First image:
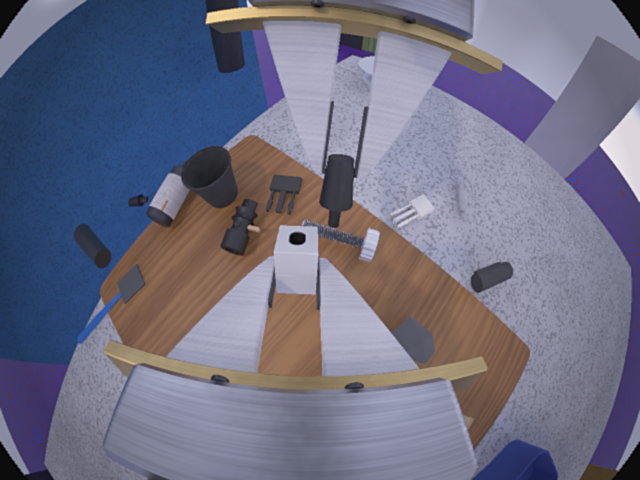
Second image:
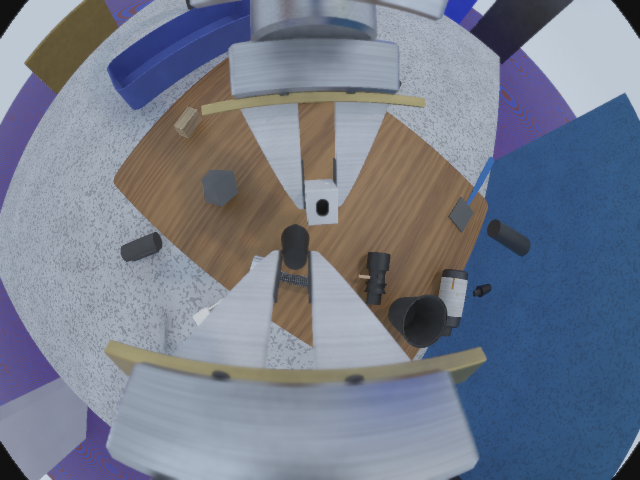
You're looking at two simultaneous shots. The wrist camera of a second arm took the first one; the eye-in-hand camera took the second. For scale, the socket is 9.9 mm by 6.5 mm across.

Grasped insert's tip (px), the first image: (333, 223)
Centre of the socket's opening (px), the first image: (297, 238)
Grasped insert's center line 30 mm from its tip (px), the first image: (340, 163)
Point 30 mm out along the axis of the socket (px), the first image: (298, 170)
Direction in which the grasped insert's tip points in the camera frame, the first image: [-0.07, 0.80, 0.59]
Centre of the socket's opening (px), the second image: (322, 207)
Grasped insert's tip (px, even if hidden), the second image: (295, 230)
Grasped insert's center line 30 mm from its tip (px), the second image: (295, 256)
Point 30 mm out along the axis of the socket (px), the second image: (330, 231)
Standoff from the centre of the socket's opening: 1.0 mm
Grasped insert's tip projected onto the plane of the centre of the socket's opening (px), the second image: (295, 229)
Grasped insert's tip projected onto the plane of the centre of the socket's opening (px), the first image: (333, 225)
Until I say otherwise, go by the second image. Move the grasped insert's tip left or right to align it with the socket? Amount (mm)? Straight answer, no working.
Right, 17.4 mm
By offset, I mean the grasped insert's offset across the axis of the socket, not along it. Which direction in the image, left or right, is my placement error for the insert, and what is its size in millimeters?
Left, 17.4 mm
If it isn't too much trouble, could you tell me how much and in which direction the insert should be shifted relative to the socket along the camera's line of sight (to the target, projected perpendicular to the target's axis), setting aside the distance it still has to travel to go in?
11.1 mm toward the camera
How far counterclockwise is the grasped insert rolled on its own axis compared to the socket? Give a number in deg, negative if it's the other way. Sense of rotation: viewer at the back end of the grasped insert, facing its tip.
-4
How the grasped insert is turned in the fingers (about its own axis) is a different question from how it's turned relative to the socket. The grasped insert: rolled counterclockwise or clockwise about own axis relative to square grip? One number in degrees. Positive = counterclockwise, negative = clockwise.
1
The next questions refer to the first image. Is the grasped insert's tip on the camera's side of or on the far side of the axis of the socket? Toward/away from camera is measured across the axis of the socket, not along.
Far side
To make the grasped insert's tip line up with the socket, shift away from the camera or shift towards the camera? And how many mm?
Towards, 13.1 mm
